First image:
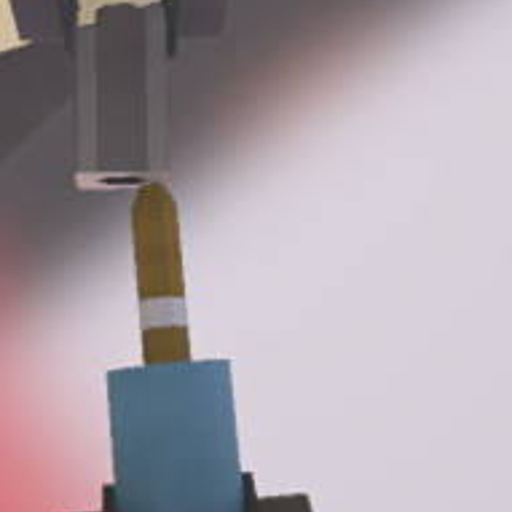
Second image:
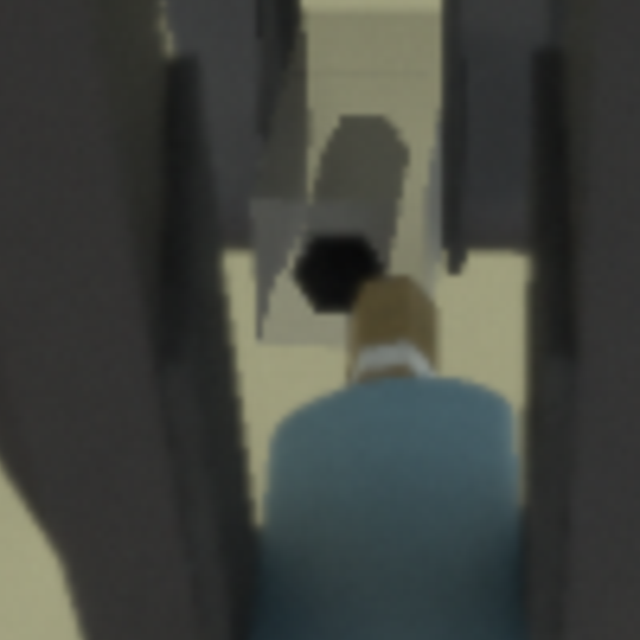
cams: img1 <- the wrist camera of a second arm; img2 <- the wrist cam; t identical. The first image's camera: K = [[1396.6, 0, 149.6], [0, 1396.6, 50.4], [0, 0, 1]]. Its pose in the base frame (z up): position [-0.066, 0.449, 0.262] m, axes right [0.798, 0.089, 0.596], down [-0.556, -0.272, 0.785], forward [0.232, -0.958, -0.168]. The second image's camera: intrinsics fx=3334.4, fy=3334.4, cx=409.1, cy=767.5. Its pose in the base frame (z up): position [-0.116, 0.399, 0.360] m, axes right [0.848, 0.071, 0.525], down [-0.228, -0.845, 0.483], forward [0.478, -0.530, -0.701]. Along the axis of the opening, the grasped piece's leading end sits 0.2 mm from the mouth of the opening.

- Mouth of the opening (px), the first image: [122, 180]
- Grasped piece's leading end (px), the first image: [151, 185]
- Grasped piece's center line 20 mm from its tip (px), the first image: [174, 448]
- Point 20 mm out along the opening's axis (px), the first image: [126, 446]
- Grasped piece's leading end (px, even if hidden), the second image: [394, 298]
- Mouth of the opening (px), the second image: [339, 274]
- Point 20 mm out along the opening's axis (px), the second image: [293, 492]
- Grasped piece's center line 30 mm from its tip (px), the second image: [387, 624]
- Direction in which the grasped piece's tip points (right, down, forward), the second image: [0.00, -0.49, 0.87]
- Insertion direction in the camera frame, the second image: [0.07, -0.53, 0.85]
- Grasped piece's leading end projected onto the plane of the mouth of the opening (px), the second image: [394, 295]
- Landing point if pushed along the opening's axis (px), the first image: [151, 182]
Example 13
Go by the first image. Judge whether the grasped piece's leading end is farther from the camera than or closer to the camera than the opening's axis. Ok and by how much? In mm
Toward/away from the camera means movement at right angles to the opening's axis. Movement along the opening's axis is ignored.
Farther, 0.9 mm
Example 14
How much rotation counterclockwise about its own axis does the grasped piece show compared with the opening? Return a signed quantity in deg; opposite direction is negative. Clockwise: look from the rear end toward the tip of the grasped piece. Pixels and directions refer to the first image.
8
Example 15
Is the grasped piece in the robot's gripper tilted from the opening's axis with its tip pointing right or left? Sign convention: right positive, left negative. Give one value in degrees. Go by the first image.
-4
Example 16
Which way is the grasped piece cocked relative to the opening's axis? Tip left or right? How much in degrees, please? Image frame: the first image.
Left, 4°
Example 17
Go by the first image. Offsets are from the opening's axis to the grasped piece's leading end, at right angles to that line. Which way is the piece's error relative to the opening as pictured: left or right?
Right
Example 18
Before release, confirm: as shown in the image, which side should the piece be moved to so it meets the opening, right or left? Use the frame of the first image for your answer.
Left
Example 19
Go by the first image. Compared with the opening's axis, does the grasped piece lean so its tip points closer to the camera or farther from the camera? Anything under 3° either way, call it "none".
none
